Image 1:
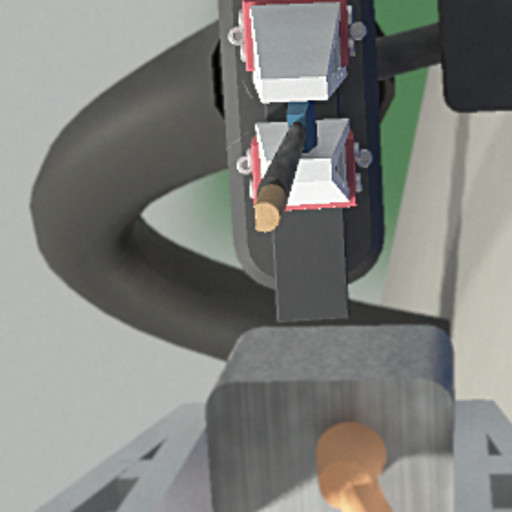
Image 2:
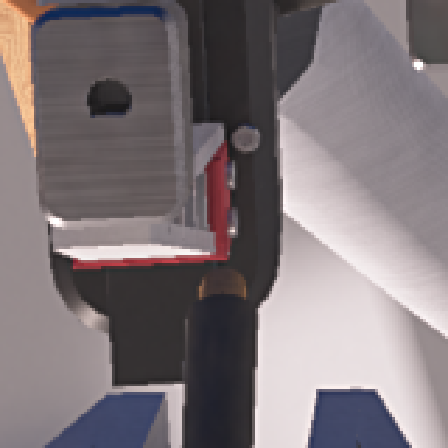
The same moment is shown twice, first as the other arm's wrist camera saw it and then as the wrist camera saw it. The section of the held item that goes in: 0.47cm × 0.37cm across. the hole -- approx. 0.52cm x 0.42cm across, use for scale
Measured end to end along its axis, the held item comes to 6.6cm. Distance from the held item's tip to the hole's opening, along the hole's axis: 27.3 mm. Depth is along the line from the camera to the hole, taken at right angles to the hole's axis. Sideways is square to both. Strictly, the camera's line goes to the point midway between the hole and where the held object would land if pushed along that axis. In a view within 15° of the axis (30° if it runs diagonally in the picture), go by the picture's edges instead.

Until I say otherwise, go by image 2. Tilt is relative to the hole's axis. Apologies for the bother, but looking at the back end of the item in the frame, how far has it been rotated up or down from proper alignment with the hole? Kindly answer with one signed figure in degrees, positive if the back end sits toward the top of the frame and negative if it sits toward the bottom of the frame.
-3°
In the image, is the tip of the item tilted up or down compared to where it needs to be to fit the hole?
up
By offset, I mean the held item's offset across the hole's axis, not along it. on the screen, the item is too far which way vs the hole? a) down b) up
a
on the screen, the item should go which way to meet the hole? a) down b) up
b
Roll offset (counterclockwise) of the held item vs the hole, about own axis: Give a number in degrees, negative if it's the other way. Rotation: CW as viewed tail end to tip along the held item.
-1
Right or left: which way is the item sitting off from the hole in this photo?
right
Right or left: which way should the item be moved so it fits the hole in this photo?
left
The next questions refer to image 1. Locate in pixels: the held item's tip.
(264, 217)
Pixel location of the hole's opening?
(364, 388)
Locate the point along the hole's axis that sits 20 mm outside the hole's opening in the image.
(376, 326)
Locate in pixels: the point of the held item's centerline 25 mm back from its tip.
(282, 171)
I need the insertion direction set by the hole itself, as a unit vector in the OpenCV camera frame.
[-0.02, 0.20, -0.98]
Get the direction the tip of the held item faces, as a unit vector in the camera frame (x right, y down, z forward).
[0.04, 0.23, -0.97]
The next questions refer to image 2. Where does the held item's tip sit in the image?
(223, 287)
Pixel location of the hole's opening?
(108, 100)
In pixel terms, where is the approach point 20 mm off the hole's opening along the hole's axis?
(85, 126)
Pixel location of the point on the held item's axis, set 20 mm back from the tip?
(220, 355)
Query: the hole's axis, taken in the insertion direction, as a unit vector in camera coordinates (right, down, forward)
[-0.06, -0.09, 0.99]
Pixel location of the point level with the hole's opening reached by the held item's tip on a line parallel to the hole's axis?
(234, 230)
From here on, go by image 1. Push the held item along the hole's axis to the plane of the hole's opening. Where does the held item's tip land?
(222, 281)
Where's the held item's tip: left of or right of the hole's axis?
Left
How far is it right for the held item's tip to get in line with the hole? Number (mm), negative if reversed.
20.8
